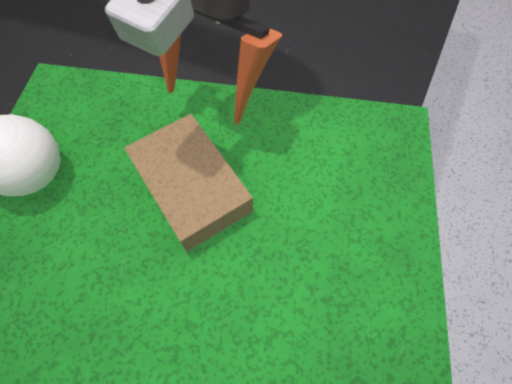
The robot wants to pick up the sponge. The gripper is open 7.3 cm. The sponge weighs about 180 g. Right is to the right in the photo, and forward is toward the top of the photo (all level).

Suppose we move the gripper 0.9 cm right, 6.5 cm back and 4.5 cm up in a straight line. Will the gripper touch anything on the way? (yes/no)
no
